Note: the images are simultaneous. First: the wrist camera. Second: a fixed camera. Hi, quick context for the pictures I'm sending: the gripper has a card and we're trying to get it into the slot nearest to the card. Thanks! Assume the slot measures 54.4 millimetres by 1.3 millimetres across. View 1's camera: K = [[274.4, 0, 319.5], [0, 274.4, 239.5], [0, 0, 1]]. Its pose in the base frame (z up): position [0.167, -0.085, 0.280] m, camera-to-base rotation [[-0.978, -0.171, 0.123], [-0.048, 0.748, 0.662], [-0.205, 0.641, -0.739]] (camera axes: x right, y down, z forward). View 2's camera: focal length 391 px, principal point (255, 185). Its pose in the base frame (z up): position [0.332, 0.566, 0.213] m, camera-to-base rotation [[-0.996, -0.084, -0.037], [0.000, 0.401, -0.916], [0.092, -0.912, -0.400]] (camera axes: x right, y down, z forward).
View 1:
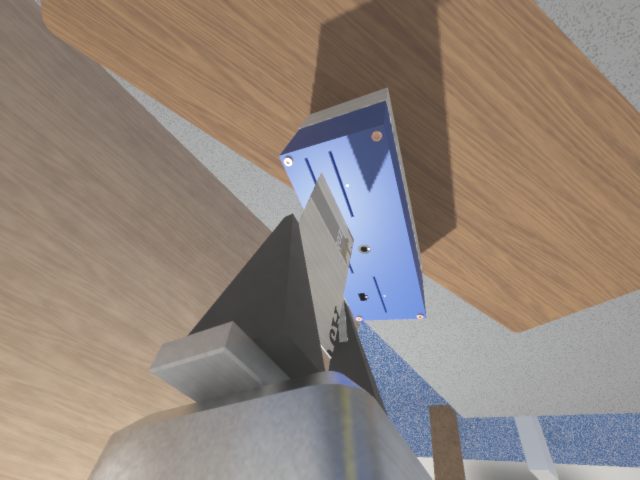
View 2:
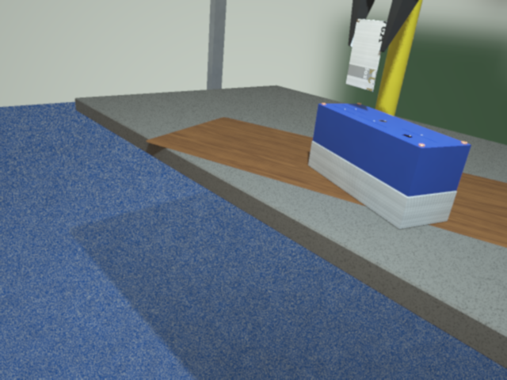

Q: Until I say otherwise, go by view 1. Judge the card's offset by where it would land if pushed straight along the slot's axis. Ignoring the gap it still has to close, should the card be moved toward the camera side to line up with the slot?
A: No
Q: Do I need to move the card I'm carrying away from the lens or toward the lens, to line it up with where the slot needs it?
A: I need to move it away from the lens.
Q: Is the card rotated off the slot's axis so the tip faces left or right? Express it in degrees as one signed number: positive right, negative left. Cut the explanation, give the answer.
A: 0
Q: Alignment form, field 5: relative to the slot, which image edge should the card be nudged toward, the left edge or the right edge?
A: Left edge
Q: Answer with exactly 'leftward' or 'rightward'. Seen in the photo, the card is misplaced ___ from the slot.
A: rightward
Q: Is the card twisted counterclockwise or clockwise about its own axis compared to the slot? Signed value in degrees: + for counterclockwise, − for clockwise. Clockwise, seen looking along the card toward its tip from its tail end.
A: +4
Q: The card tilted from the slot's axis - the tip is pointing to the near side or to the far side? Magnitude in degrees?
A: 0°
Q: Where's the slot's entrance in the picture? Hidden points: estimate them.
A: (342, 186)
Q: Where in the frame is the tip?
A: (338, 208)
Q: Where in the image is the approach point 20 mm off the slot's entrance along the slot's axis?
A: (337, 201)
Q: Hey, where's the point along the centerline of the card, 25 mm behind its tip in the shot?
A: (331, 233)
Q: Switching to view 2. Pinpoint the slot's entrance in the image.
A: (353, 109)
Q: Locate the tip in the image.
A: (358, 87)
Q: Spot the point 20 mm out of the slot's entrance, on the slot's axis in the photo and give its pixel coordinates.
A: (356, 95)
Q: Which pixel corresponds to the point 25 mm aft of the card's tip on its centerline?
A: (362, 68)
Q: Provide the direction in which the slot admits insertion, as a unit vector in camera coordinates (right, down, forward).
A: [-0.09, 0.91, 0.40]
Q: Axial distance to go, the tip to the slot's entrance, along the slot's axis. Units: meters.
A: 0.030 m
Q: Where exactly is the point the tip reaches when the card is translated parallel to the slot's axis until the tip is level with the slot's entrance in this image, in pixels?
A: (354, 109)
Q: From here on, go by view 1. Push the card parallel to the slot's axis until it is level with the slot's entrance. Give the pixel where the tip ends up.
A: (345, 185)
